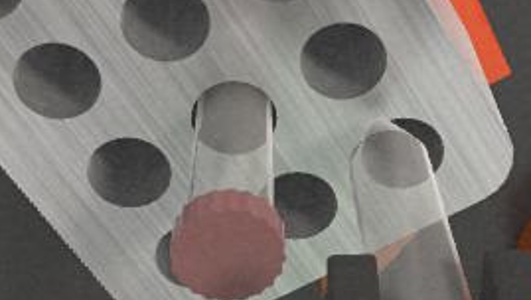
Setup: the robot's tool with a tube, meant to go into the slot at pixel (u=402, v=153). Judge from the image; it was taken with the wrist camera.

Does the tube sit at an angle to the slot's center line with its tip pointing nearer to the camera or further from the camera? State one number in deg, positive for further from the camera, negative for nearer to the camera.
-1

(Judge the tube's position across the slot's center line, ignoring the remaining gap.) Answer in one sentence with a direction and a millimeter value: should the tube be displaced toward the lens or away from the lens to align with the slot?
It should be displaced 10 mm away from the lens.

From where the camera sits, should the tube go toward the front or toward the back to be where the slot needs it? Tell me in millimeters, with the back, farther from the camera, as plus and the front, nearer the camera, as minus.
+10 mm

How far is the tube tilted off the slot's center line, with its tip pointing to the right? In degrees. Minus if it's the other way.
-1

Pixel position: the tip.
(379, 125)

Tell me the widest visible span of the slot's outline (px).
84

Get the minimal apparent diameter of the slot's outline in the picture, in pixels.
70

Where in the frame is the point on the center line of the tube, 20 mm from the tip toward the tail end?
(394, 191)

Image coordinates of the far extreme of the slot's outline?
(409, 187)

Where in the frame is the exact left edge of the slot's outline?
(361, 162)

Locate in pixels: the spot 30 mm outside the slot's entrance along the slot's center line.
(425, 257)

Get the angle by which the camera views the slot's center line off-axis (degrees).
34

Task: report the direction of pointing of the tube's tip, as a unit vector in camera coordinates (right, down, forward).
[-0.06, -0.42, 0.90]
